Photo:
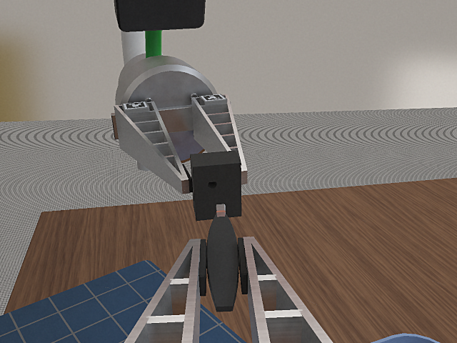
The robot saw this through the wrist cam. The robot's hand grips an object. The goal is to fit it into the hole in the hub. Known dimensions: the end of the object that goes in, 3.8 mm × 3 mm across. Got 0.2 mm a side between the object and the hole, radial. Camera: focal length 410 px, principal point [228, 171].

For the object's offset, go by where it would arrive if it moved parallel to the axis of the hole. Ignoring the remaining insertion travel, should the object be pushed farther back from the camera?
Yes.
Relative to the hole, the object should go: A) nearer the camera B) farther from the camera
B
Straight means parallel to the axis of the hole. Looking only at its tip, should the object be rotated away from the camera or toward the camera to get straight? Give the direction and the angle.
Toward the camera, 3.9°
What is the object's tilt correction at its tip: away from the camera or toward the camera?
The tip needs 3.9° toward the camera.
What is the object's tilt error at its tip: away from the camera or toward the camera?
The tip is off by 3.9° away from the camera.
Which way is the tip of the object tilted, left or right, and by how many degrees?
Right, 6.7 degrees
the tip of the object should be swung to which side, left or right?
left
